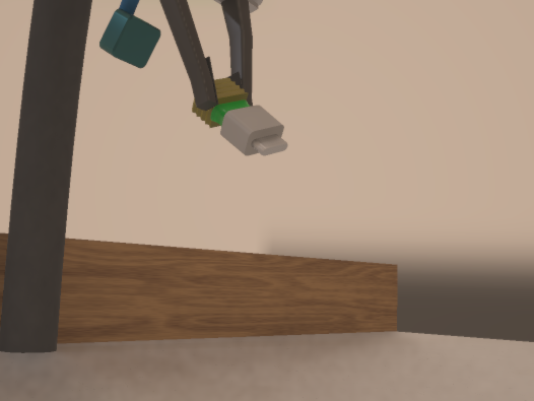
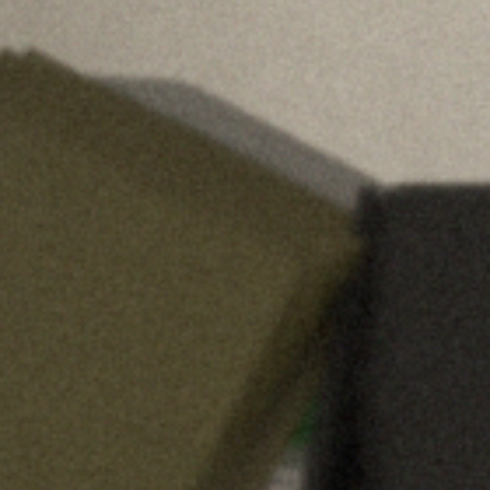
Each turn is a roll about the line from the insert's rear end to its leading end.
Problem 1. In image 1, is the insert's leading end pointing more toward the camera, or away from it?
Toward
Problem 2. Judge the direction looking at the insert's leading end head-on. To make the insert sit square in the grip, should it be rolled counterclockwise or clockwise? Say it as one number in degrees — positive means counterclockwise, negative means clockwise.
-27
